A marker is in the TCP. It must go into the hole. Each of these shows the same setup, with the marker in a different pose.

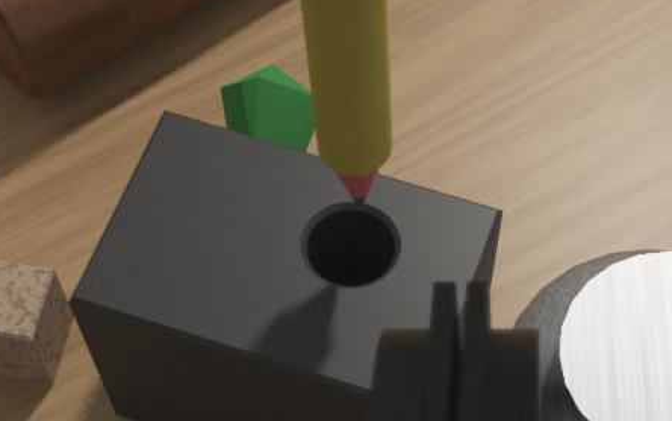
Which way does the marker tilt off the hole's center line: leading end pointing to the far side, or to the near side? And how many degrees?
2 deg to the near side
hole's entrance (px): [350, 244]

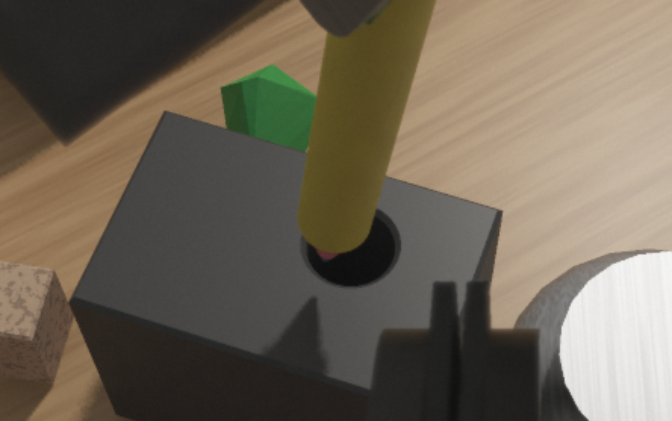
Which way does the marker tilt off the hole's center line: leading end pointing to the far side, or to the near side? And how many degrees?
7 deg to the far side
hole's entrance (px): [350, 244]
